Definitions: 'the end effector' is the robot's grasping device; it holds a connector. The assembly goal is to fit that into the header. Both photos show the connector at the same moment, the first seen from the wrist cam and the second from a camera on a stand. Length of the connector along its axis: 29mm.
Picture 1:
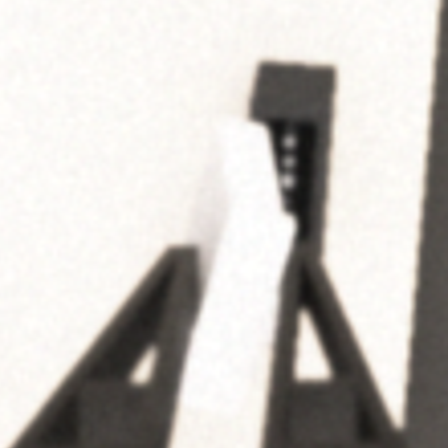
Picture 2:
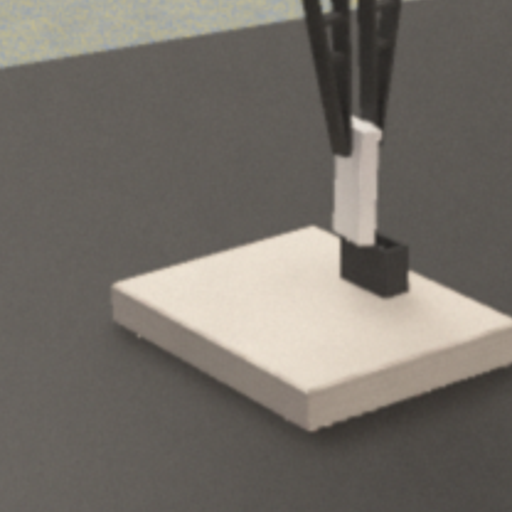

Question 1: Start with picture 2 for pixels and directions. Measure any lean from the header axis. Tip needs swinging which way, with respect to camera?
Away from the camera.

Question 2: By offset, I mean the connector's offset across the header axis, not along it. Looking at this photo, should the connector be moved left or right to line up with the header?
It should be moved right.

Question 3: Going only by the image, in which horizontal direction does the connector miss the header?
Leftward

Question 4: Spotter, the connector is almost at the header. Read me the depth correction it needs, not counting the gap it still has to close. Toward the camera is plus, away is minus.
-3.3 mm

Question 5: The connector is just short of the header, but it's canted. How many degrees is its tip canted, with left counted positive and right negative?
+3°
